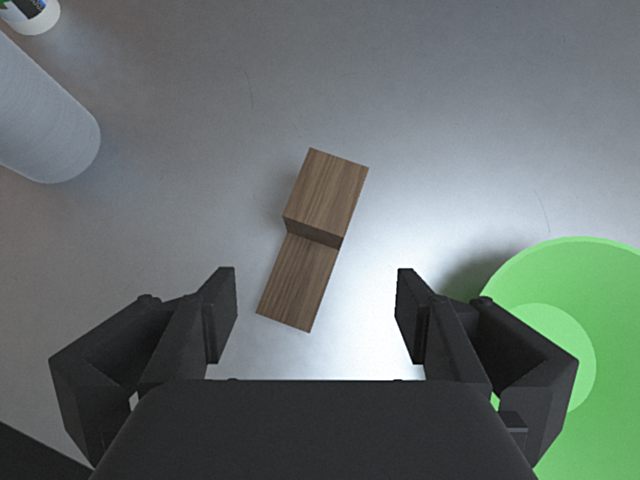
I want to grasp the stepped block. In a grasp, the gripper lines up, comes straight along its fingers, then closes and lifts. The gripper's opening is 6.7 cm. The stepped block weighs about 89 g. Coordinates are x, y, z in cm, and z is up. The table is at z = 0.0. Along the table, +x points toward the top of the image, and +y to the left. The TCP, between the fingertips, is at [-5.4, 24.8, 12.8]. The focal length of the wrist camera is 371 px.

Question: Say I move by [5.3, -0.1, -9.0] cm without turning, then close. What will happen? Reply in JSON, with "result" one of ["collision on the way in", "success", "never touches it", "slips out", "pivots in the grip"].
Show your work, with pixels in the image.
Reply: Open fingertips: [269, 224] and [366, 224]
Their height above the table: 3.8 cm
Way in: clear.
The fingers overlap it by 2.1 cm from their tips.
Width at the pads: 4.7 cm
Once gripped, the pads press on it about 10° from head-on.
Weight: about 89 g
Center of mass: [320, 219]
The pads can hold that.
Answer: {"result": "success"}

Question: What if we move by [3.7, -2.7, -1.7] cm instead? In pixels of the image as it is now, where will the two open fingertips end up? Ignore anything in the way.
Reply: [303, 218] and [440, 219]

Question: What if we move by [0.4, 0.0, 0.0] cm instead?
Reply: [237, 283] and [394, 284]

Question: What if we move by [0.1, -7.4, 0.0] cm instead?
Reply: [411, 288] and [568, 289]

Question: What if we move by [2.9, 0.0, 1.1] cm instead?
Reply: [234, 217] and [397, 218]
